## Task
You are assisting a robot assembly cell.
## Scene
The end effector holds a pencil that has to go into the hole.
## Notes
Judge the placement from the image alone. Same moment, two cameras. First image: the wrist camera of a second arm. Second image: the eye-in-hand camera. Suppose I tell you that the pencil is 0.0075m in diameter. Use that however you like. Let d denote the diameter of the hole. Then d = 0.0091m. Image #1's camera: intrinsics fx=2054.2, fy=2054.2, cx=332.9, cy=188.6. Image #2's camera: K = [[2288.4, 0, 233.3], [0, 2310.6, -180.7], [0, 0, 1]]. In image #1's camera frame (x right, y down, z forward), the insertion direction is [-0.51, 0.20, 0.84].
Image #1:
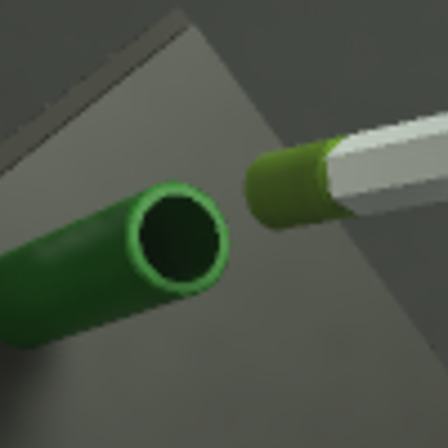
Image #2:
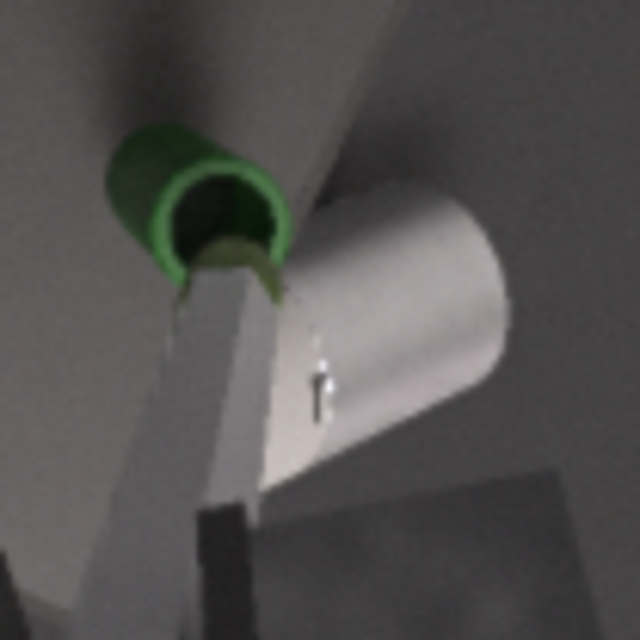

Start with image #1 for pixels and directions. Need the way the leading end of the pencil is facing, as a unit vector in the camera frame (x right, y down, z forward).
[-0.66, 0.13, 0.74]
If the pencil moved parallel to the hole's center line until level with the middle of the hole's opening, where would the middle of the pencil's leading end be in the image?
(198, 220)
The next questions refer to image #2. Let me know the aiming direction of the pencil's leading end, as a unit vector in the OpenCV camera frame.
[0.04, 0.04, 1.00]
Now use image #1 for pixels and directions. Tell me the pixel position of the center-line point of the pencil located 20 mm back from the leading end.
(411, 164)
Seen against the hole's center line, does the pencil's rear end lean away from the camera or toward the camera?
away
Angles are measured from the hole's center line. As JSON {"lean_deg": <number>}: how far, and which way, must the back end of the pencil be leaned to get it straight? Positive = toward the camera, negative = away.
{"lean_deg": 9}
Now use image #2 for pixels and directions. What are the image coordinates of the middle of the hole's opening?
(222, 228)
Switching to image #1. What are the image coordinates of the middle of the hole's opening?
(179, 238)
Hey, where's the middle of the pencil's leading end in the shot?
(268, 192)
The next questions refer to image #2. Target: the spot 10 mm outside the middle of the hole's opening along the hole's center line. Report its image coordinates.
(240, 242)
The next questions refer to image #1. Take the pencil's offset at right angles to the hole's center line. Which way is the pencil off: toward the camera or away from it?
Away from the camera, 3 mm.
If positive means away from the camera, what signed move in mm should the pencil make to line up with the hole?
-3 mm
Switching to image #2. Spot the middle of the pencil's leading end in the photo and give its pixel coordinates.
(234, 286)
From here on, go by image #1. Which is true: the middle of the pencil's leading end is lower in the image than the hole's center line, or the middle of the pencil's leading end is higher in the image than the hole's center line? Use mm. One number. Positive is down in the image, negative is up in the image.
-1
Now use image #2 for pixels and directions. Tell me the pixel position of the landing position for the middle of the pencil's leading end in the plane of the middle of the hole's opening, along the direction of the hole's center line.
(207, 261)
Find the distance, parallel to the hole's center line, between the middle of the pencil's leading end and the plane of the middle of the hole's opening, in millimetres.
15 mm
